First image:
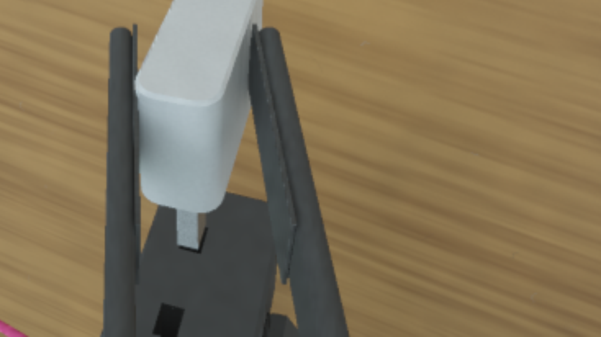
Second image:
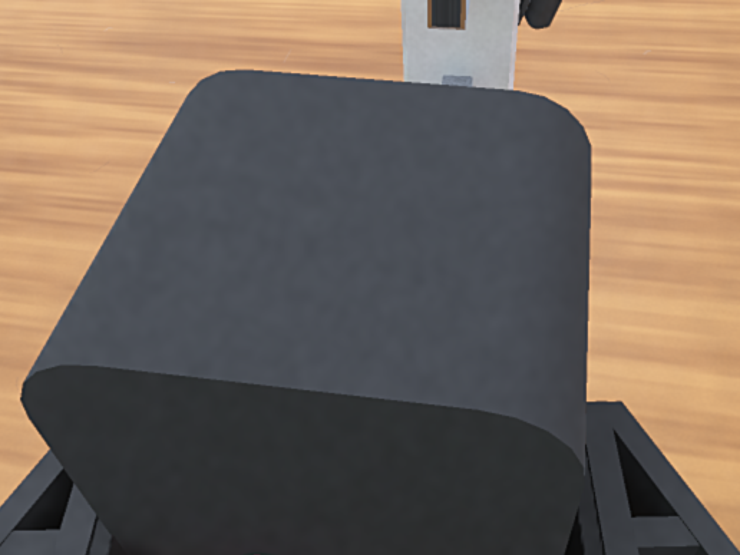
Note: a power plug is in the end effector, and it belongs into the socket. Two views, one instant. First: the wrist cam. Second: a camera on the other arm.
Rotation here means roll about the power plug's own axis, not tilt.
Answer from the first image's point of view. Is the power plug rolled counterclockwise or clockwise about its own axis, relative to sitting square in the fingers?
Clockwise

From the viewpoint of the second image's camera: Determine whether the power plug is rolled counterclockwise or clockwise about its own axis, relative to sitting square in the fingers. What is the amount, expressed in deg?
Counterclockwise, 19.0°

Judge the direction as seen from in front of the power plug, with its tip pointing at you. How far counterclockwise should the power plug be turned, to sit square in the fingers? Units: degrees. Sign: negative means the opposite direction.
-19.0

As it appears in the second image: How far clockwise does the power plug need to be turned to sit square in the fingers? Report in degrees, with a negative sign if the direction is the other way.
19.0
